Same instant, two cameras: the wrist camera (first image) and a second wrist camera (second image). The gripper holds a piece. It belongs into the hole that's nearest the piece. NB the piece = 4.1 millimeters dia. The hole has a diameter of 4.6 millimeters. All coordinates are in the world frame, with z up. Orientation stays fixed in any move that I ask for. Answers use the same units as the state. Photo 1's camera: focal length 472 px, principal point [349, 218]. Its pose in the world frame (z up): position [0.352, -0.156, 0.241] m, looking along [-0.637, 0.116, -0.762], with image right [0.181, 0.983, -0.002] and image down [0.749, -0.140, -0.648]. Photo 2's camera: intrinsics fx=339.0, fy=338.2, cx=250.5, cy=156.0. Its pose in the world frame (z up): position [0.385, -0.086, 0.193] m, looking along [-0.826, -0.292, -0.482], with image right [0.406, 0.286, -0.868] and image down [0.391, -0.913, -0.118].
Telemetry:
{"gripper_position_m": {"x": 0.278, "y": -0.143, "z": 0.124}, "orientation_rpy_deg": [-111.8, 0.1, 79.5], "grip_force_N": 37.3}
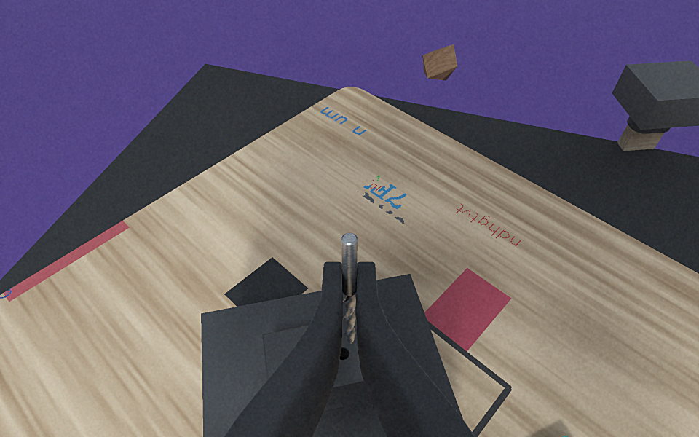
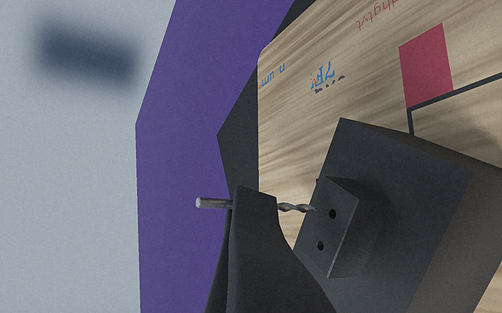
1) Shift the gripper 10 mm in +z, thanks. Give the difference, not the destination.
{"x": 0.000, "y": 0.000, "z": 0.010}

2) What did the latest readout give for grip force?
37.3 N

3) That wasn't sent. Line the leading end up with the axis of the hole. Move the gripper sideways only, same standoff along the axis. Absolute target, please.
{"x": 0.278, "y": -0.145, "z": 0.124}
